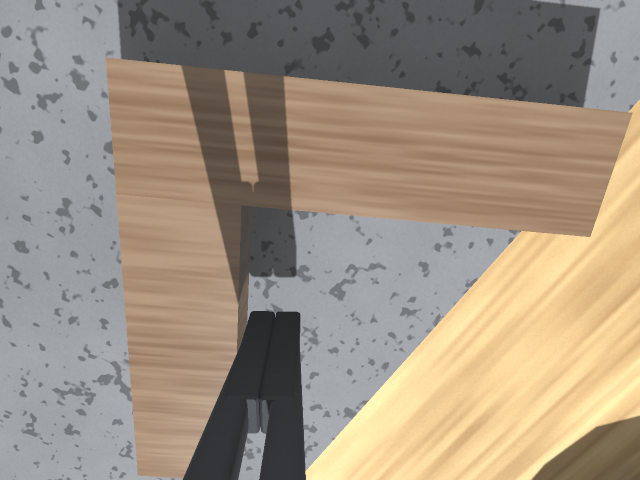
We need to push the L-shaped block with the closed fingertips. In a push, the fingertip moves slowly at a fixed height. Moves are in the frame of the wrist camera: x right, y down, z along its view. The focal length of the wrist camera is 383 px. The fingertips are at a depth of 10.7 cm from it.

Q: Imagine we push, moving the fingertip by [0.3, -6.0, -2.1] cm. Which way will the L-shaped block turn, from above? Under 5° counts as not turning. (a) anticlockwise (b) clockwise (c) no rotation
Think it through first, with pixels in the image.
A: The push goes from [275, 325] to [279, 78].
In the image, it goes mostly up.
The center of mass is at [281, 241].
The push's line passes through the center of mass.
Pushing up, through the center of mass, slides it with almost no turn.
Answer: c
